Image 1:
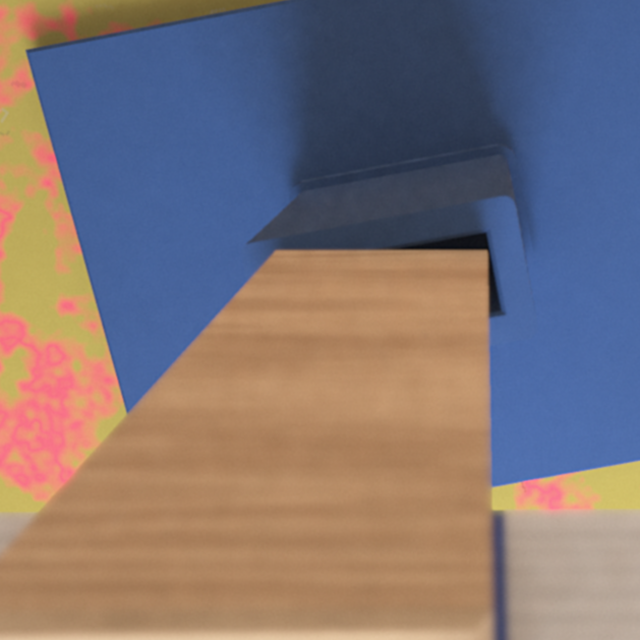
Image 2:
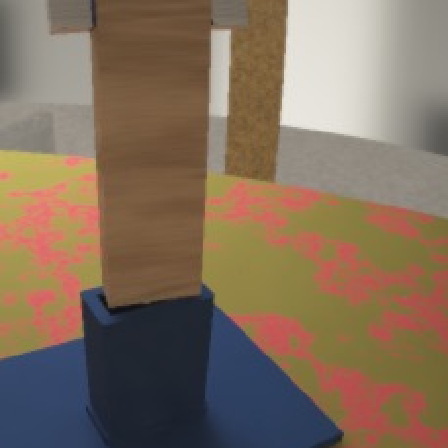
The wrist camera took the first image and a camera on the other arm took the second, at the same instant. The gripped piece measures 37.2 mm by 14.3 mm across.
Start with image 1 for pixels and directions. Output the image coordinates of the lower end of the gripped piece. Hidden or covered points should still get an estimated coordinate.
(383, 288)
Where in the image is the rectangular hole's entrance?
(391, 291)
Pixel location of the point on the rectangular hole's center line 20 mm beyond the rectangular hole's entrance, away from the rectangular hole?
(381, 320)
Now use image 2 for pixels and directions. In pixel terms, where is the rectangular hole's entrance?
(147, 293)
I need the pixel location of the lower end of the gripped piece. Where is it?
(151, 293)
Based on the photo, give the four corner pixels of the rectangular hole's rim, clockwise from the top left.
(97, 295), (179, 275), (196, 292), (111, 314)
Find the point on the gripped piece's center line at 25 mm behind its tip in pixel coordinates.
(151, 238)
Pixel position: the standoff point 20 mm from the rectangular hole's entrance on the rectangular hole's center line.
(147, 250)
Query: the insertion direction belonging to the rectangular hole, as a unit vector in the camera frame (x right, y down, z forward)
[0.02, 0.82, 0.58]
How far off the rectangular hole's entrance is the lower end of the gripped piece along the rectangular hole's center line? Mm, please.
0.1 mm
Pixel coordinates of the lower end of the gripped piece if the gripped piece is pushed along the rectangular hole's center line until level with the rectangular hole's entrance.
(151, 294)
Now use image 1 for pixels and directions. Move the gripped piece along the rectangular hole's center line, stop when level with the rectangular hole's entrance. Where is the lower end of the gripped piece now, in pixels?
(383, 287)
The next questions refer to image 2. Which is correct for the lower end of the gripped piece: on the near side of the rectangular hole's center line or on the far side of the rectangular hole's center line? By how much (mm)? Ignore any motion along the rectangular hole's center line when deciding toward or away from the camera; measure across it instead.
Near side, 0.3 mm
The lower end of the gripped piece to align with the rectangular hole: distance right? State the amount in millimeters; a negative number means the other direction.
-1.4
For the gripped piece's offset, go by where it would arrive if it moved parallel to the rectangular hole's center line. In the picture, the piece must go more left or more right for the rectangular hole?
More left
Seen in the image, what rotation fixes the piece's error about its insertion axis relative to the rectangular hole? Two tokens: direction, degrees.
anticlockwise 10.7
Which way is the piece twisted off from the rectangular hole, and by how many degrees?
Clockwise, 10.7°
